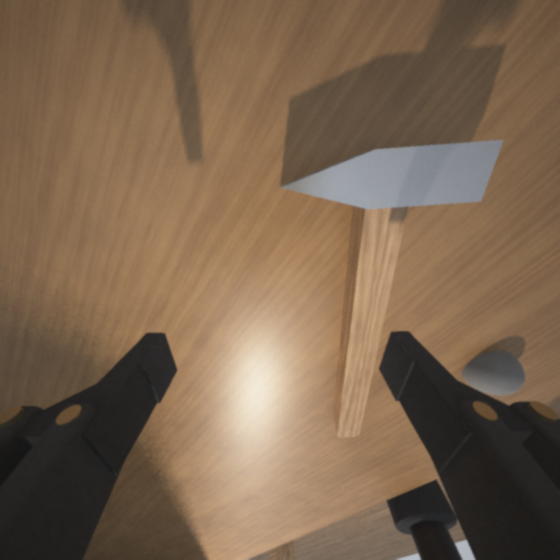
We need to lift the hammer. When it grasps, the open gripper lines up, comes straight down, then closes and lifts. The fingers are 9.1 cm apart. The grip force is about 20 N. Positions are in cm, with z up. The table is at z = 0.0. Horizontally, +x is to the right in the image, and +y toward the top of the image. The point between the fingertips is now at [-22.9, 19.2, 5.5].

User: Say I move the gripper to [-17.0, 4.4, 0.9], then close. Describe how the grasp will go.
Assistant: It swings in the fingers, since they grip too far from its center of mass.
